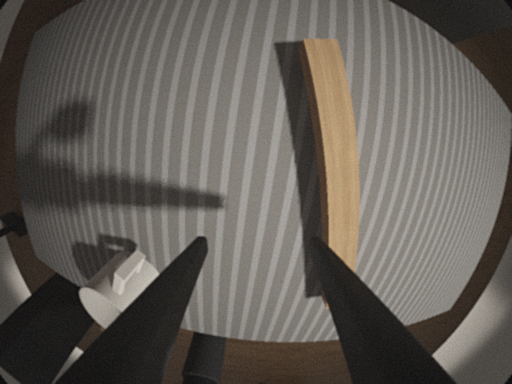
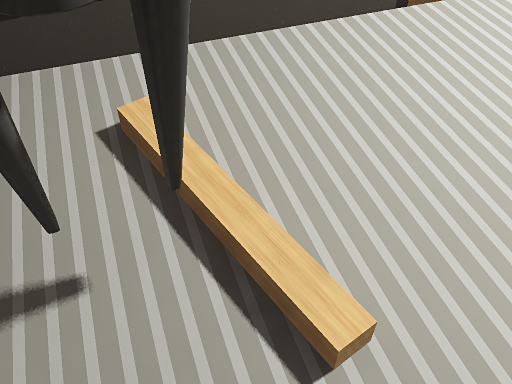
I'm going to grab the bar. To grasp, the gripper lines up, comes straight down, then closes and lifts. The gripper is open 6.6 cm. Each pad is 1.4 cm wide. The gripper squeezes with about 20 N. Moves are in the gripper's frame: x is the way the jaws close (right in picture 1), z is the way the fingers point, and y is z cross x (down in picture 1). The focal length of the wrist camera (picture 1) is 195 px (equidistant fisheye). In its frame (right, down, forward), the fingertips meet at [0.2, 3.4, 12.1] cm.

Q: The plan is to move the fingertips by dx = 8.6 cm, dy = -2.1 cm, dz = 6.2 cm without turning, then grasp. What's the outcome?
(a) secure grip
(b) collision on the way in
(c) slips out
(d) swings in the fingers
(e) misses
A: a
